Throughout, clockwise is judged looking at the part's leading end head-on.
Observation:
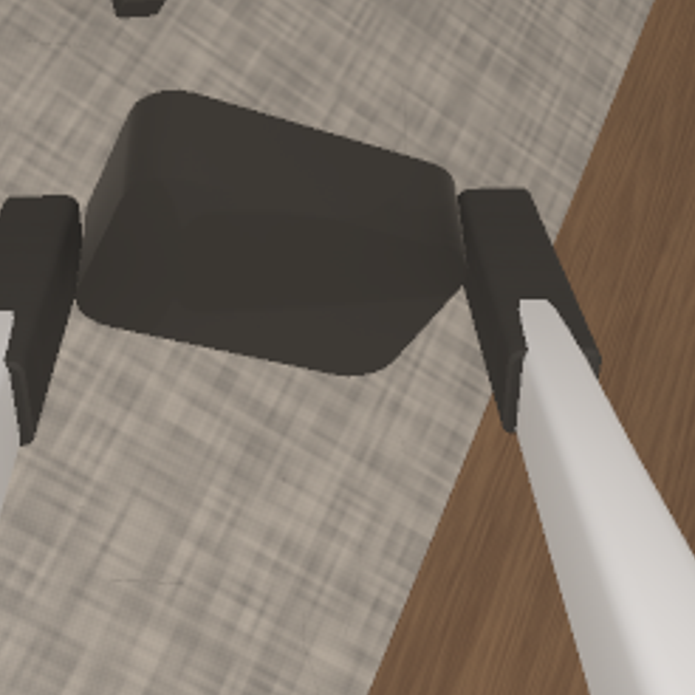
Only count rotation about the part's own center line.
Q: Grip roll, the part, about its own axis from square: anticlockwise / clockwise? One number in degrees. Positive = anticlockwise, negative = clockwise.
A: 23.7
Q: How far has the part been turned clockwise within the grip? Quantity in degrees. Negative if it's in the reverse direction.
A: -23.7
